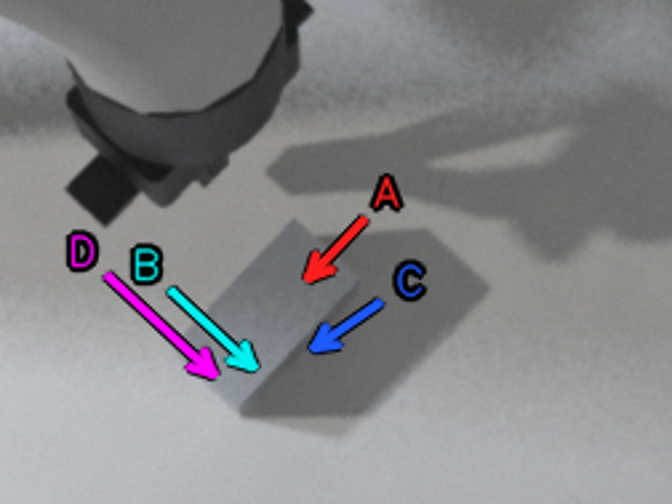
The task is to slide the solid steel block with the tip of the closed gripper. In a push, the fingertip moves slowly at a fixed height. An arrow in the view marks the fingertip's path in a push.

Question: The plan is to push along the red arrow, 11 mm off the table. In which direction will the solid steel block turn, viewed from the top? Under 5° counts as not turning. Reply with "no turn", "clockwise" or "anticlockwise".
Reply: no turn
